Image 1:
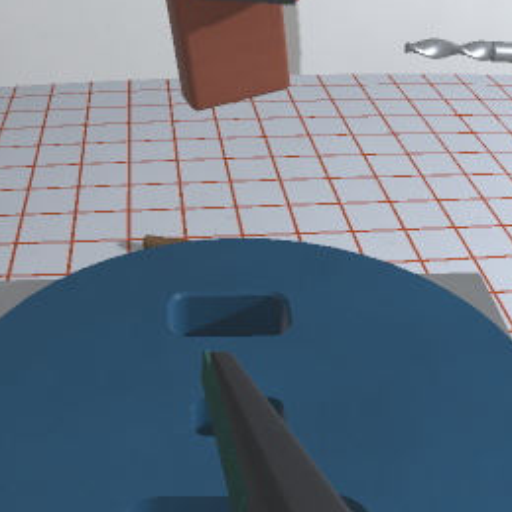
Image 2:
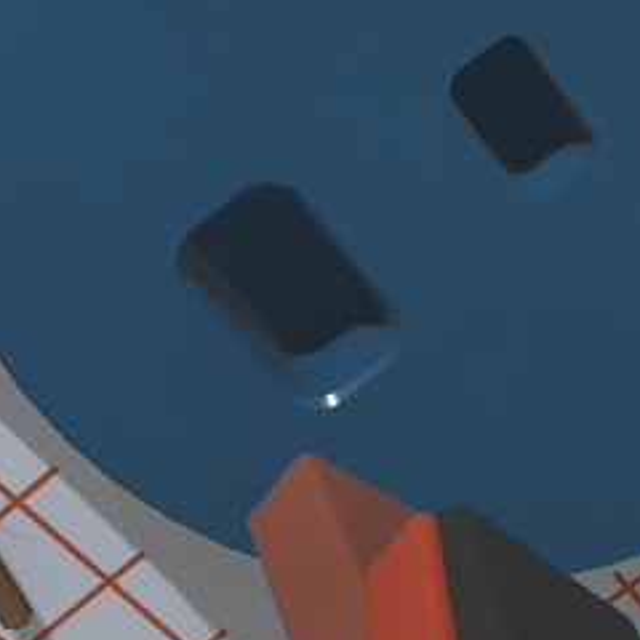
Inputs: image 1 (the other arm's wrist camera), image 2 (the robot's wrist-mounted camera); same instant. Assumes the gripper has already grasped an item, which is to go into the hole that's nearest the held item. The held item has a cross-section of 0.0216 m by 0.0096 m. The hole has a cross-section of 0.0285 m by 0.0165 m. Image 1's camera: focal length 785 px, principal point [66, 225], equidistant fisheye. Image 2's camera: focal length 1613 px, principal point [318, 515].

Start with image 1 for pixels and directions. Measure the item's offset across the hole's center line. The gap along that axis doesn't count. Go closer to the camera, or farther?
Farther.
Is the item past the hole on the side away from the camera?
No
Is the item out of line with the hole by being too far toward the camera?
Yes
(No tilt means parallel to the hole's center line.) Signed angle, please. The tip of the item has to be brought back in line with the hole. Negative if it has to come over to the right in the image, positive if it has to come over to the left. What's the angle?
6.9°
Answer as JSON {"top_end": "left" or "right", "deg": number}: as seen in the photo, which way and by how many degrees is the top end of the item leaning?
{"top_end": "left", "deg": 6.9}
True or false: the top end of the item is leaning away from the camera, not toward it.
False
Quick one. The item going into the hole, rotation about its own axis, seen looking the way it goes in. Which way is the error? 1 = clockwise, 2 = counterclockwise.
2
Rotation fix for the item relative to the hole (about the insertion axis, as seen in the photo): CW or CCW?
CW
